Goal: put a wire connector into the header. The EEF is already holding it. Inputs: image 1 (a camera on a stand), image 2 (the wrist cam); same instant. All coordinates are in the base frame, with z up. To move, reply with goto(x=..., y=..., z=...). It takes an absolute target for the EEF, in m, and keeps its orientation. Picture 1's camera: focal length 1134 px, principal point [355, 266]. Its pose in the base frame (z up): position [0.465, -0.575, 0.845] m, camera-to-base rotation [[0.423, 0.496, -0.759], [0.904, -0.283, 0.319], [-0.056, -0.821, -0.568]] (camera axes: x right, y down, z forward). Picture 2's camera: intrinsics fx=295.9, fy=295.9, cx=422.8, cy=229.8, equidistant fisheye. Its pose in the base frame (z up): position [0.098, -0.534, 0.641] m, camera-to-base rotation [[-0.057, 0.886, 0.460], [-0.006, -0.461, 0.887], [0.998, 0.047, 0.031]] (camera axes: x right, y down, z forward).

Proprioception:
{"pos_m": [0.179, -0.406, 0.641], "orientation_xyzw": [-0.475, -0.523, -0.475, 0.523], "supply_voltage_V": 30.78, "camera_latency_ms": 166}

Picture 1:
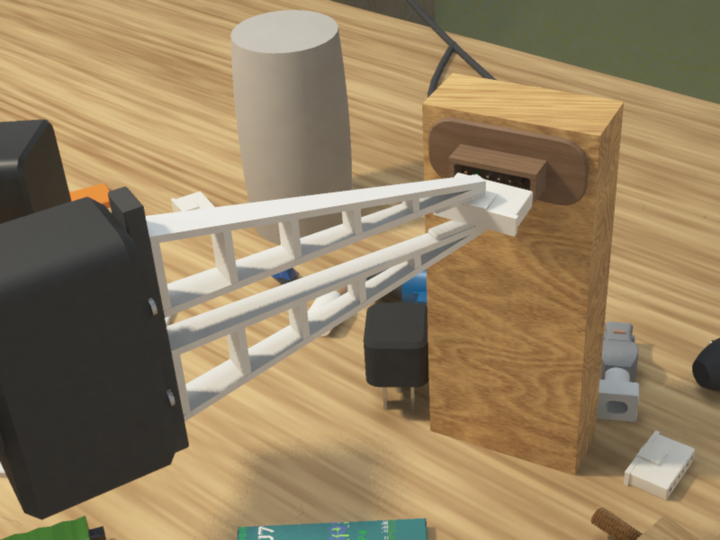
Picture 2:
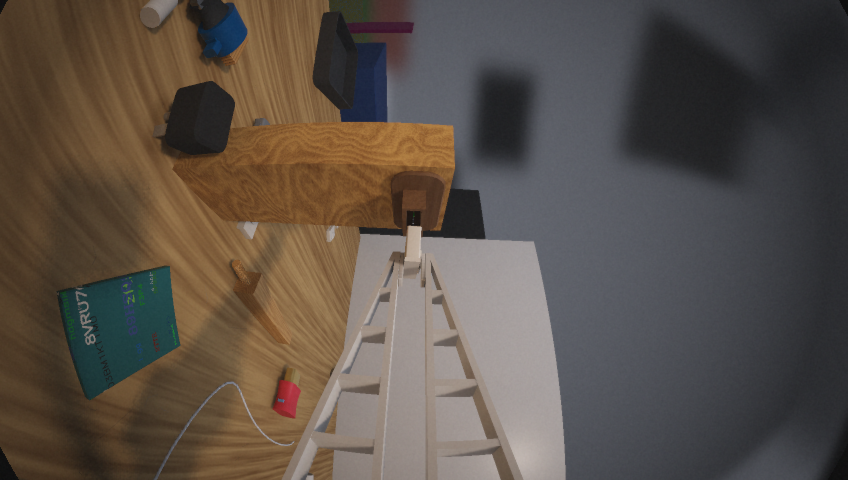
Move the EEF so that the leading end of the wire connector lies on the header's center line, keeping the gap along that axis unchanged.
goto(x=0.176, y=-0.408, z=0.641)

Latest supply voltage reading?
30.78 V

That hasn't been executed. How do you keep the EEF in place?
goto(x=0.179, y=-0.406, z=0.641)
